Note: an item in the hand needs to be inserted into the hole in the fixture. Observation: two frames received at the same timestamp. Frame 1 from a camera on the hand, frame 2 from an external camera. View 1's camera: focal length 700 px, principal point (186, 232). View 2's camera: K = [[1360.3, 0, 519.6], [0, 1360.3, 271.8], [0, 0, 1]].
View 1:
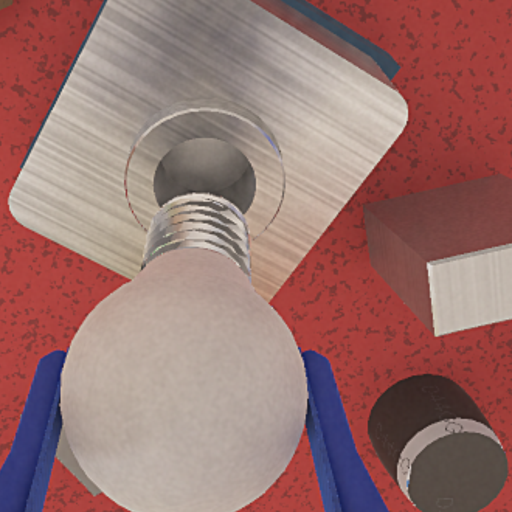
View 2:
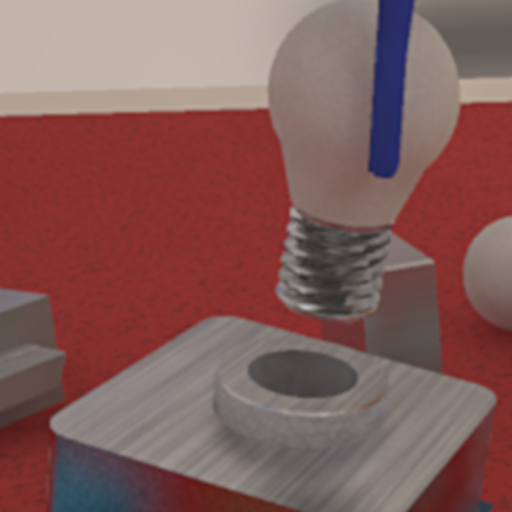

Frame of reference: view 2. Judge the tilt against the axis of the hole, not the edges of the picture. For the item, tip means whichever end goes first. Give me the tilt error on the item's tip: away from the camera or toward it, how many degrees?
Away from the camera, 2°
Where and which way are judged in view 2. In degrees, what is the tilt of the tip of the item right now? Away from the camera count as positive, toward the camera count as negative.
+2°
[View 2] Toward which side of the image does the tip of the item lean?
Left
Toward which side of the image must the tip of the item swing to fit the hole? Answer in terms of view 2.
Right
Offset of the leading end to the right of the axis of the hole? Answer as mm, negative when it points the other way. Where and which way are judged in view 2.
+2.5
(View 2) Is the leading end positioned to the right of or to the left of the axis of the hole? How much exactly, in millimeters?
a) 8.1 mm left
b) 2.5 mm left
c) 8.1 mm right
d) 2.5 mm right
d
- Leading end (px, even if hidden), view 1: (199, 234)
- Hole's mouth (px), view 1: (204, 186)
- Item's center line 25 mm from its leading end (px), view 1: (189, 333)
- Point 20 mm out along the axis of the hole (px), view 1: (203, 240)
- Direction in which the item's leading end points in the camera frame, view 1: [0.07, -0.53, 0.85]
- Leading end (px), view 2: (326, 301)
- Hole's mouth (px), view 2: (303, 373)
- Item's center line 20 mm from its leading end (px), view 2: (347, 188)
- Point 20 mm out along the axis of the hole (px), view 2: (315, 262)
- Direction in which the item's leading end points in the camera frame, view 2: [-0.22, 0.91, 0.37]
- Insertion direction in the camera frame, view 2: [-0.15, 0.93, 0.35]
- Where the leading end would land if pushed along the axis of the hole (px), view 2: (318, 375)
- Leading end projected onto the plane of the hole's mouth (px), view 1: (201, 198)
